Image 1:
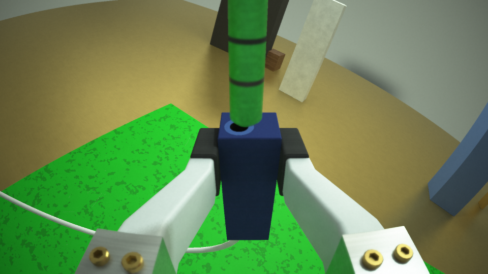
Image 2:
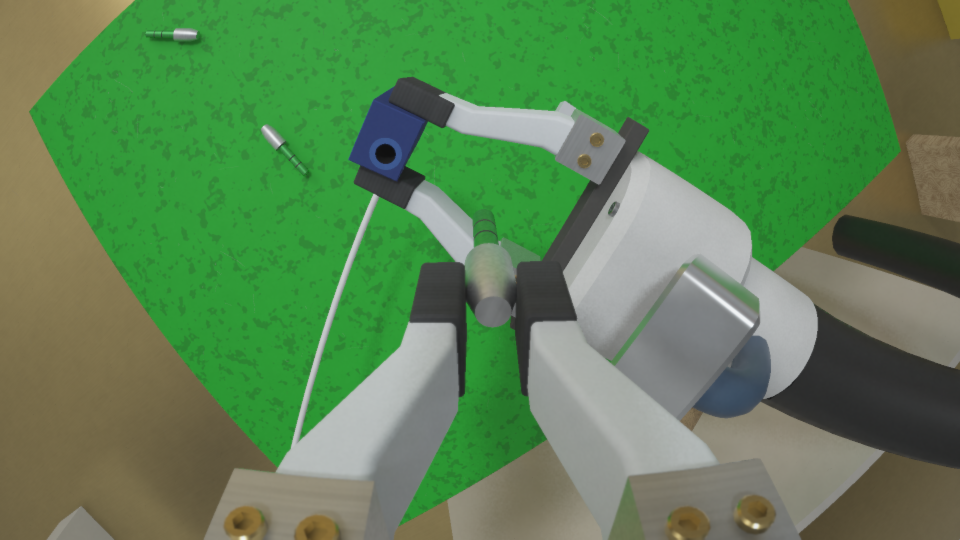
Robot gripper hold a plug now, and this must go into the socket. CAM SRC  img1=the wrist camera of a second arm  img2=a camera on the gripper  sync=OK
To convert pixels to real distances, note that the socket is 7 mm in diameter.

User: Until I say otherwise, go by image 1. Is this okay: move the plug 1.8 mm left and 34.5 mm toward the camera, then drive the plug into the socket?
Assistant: Not yet. That move goes the wrong way. Shift the plug 1.8 mm left and 34.5 mm away from the camera. Then guide it straight in.
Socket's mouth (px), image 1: (239, 126)
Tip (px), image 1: (245, 120)
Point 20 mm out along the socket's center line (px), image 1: (238, 76)
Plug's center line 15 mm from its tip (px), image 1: (247, 48)
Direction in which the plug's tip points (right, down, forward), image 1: [-0.01, 0.79, 0.61]
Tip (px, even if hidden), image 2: (483, 218)
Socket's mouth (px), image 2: (385, 153)
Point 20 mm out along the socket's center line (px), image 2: (373, 170)
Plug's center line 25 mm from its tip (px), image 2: (487, 255)
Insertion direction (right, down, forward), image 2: [0.00, -0.45, 0.89]
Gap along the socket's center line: 24.6 mm
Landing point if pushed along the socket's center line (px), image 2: (482, 191)
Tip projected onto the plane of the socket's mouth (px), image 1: (245, 199)
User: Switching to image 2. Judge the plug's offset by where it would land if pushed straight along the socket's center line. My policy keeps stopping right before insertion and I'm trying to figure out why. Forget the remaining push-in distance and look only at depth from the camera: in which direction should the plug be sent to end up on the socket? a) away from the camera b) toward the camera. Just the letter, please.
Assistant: b
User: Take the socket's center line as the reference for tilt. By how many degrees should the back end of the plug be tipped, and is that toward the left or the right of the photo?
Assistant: 1.6°, toward the left.
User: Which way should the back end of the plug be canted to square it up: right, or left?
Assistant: It should be canted left.
